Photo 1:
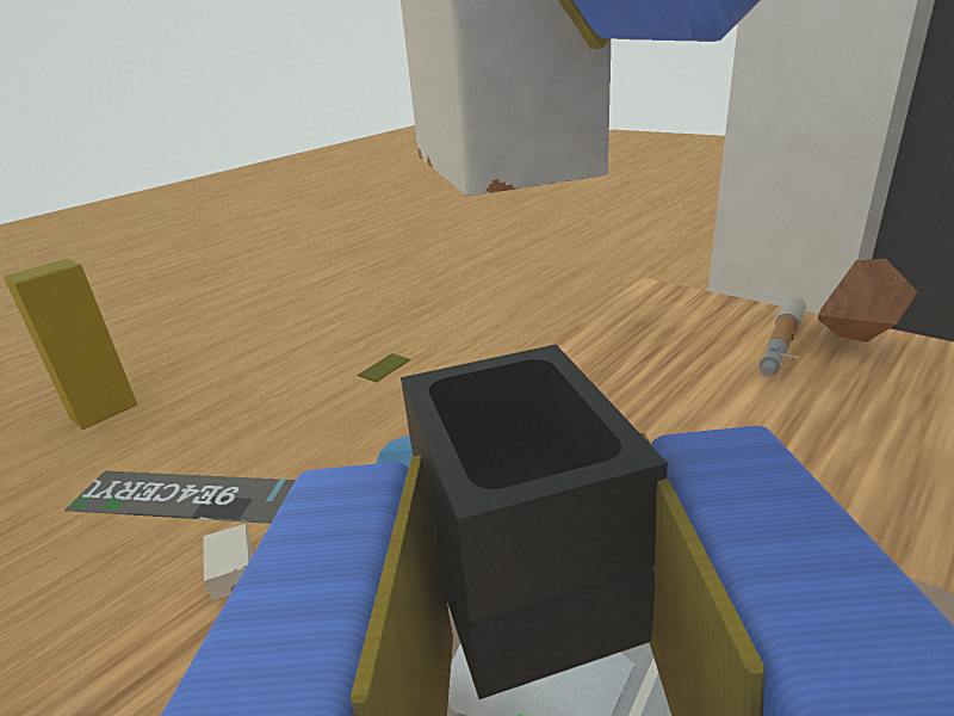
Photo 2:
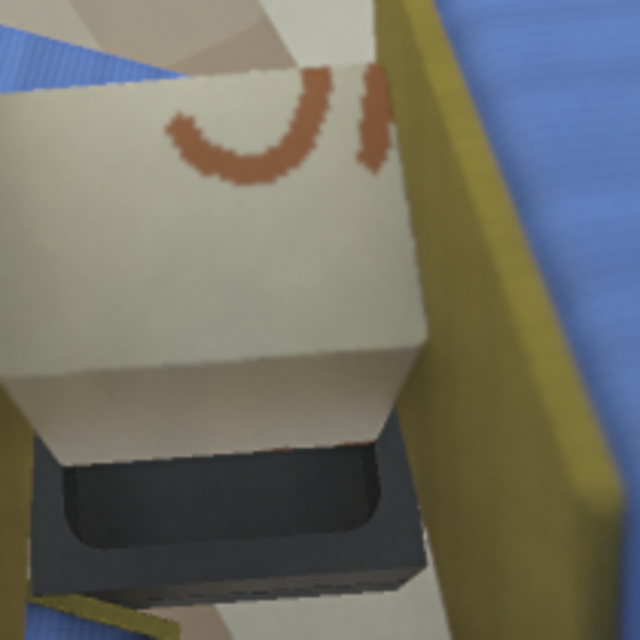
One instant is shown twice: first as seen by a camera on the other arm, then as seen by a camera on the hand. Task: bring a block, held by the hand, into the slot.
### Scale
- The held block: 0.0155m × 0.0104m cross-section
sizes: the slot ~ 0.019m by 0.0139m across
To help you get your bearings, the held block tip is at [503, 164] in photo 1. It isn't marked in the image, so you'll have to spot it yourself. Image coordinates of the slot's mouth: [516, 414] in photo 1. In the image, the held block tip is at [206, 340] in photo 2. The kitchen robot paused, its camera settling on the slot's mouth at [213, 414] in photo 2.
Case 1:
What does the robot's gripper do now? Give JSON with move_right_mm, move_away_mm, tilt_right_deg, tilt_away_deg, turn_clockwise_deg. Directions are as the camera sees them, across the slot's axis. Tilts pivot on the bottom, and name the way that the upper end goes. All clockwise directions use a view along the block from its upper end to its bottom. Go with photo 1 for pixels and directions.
{"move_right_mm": 0.0, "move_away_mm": 0.0, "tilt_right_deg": 0, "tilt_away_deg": 0, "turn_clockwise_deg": 0}
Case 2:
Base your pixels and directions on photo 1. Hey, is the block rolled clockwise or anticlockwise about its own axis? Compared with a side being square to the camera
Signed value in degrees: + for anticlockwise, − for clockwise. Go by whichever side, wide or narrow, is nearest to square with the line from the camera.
18.4
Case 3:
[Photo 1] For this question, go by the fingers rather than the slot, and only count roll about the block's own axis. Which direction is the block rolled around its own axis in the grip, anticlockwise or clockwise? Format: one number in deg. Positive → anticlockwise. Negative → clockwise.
0.0
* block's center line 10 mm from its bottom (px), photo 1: [495, 17]
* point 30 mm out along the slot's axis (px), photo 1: [498, 69]
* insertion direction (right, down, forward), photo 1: [0.07, 0.87, 0.49]
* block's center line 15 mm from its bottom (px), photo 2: [200, 268]
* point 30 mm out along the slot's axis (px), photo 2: [204, 311]
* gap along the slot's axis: 23 mm
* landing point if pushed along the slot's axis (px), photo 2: [213, 414]
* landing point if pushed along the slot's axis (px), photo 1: [516, 414]
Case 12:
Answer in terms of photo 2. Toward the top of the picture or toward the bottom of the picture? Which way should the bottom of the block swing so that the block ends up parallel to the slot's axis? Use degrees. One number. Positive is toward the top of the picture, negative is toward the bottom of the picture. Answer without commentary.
0.0
